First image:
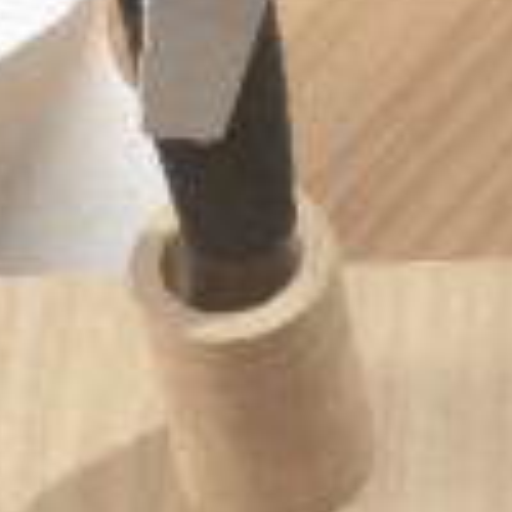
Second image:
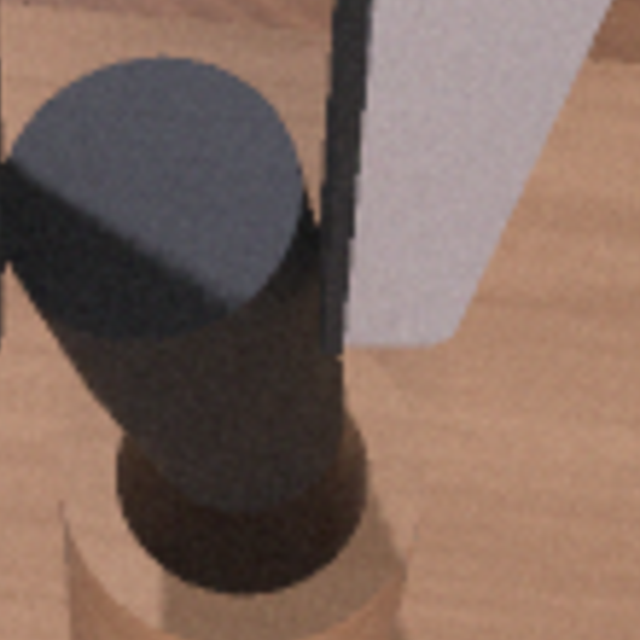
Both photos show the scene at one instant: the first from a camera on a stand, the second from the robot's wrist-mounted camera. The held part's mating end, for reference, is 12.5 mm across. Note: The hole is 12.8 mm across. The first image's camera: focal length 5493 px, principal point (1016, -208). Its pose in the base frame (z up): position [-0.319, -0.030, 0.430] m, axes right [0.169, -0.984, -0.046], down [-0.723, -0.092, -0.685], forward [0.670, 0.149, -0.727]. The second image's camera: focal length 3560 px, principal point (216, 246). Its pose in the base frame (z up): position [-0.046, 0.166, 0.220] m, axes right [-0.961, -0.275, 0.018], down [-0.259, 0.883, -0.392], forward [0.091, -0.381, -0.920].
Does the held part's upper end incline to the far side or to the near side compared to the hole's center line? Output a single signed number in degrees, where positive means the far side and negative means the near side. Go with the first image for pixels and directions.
10
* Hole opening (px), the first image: (231, 257)
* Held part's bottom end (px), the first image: (240, 223)
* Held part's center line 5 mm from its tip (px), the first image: (231, 180)
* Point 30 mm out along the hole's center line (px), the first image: (178, 37)
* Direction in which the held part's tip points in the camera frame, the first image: [0.06, 0.80, 0.59]
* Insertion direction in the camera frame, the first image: [0.05, 0.69, 0.73]
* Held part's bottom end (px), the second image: (245, 415)
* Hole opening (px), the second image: (242, 473)
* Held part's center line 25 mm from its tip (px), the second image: (156, 215)
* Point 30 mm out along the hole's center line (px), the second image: (260, 239)
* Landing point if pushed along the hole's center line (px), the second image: (243, 447)
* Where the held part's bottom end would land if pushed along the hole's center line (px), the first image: (247, 256)
